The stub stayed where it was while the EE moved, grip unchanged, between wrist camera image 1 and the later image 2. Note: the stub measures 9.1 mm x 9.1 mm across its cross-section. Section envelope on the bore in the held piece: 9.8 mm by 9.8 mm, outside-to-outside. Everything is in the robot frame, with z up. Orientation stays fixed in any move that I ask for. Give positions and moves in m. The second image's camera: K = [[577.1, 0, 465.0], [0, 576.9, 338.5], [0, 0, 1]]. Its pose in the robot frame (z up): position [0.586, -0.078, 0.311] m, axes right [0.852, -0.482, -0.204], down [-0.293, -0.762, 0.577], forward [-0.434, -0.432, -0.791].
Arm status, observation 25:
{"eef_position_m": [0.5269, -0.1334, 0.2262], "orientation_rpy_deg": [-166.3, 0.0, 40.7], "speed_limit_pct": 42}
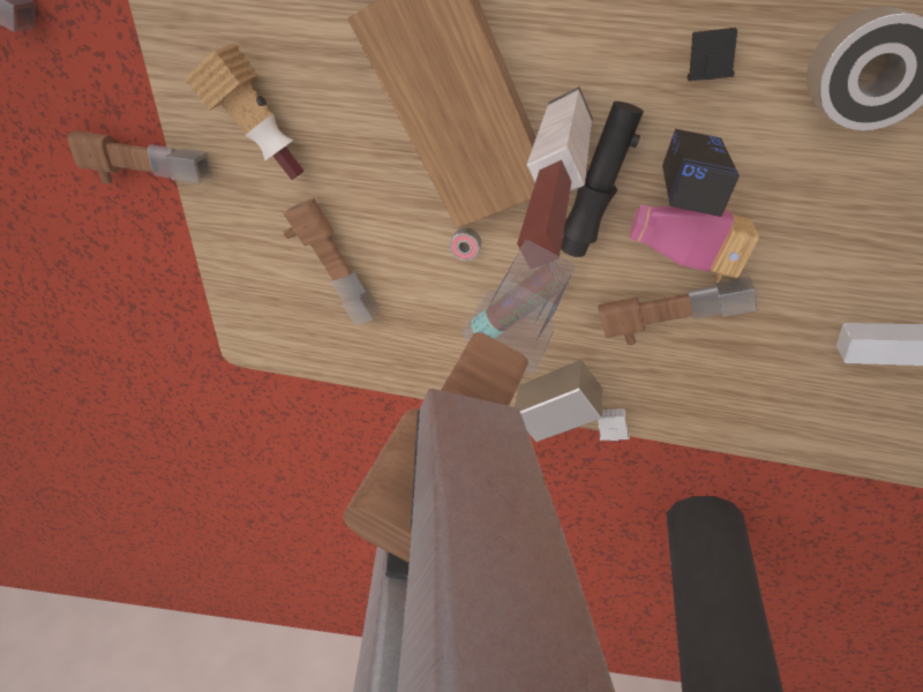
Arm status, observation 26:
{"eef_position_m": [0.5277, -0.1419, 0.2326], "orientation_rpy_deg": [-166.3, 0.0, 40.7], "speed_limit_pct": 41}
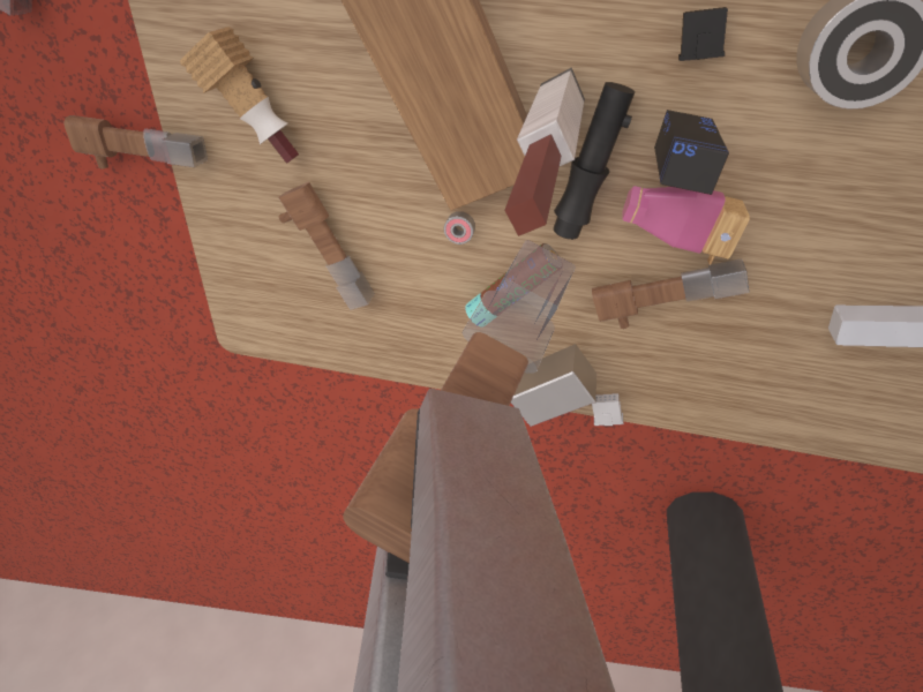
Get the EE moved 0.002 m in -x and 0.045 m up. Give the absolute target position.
[0.5257, -0.1419, 0.2776]
